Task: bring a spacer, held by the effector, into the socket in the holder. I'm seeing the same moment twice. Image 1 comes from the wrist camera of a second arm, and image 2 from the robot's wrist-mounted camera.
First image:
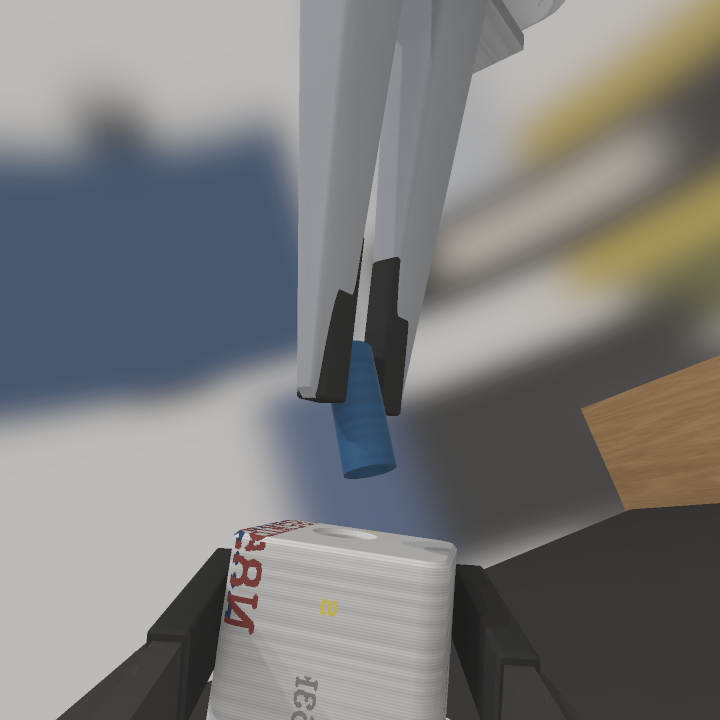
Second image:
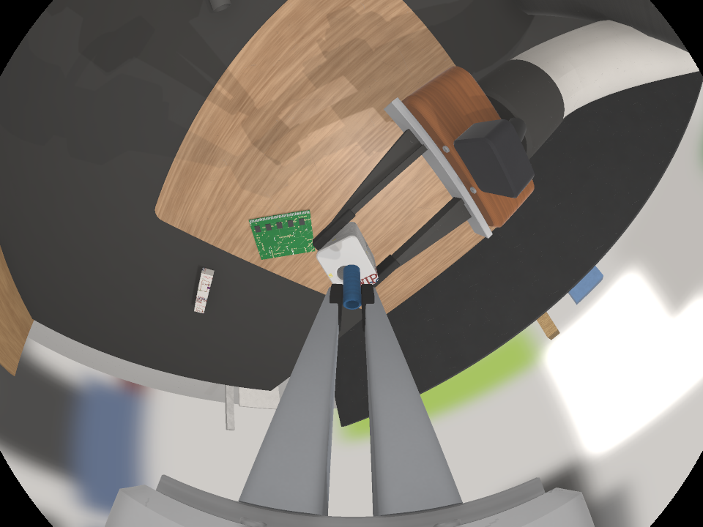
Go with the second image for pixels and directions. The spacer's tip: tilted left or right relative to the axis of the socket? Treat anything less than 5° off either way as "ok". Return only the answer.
ok

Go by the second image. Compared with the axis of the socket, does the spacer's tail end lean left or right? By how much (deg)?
2° right

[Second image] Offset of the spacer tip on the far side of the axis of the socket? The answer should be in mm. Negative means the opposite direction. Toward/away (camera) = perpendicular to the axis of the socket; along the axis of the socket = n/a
-8.7

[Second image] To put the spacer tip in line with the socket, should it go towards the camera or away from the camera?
Away

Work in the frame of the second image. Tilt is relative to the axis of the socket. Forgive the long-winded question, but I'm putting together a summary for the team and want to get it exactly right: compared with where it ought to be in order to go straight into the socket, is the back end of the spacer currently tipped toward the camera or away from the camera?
Away
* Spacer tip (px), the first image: (370, 471)
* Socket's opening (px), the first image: (345, 533)
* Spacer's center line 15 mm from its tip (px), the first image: (355, 395)
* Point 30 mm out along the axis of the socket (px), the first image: (361, 382)
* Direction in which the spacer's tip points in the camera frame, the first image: [0.18, 0.89, -0.41]
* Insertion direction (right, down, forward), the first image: [-0.11, 0.97, -0.20]
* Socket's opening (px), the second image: (344, 273)
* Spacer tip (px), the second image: (351, 270)
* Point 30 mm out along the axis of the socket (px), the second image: (343, 298)
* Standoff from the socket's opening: 12.4 mm
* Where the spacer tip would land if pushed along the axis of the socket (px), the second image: (351, 261)
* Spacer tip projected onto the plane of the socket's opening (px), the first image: (363, 542)
